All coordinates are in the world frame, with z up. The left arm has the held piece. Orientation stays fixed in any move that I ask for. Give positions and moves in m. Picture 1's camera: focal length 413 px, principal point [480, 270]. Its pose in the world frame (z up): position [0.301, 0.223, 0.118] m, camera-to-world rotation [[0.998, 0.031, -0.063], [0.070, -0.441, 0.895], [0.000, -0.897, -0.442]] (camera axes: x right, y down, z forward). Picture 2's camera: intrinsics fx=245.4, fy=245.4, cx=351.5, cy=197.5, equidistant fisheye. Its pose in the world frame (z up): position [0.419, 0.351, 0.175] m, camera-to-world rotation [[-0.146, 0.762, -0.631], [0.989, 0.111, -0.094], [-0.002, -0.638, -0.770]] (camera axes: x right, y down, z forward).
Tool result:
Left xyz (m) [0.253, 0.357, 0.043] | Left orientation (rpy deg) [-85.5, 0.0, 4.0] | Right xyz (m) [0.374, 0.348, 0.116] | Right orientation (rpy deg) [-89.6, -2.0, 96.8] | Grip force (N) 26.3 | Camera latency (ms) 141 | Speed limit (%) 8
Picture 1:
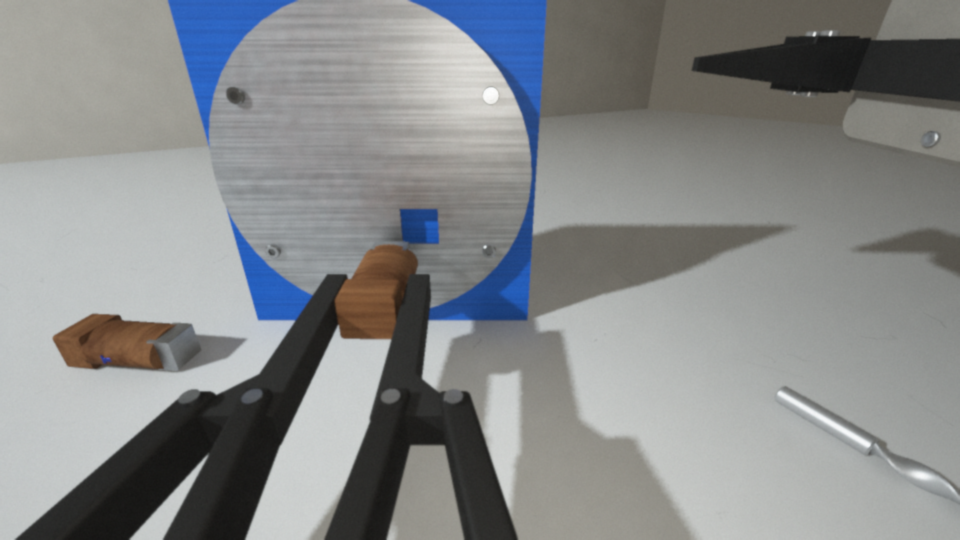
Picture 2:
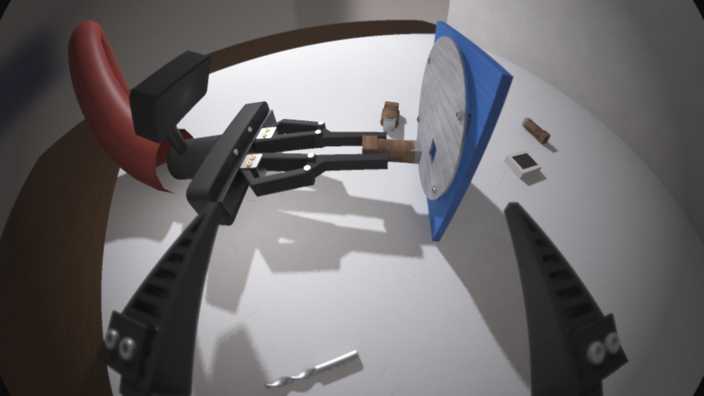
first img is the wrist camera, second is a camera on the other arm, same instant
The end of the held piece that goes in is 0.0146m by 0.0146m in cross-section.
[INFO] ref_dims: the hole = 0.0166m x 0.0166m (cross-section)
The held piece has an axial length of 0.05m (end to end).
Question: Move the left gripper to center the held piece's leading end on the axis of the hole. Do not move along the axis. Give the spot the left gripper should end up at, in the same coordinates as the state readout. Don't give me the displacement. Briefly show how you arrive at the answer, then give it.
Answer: Now at [0.253, 0.357, 0.043]
Move by [0.011, 0.001, 0.011]
x: 0.253 + 0.011 = 0.264
y: 0.357 + 0.001 = 0.358
z: 0.043 + 0.011 = 0.054
Answer: [0.264, 0.358, 0.054]
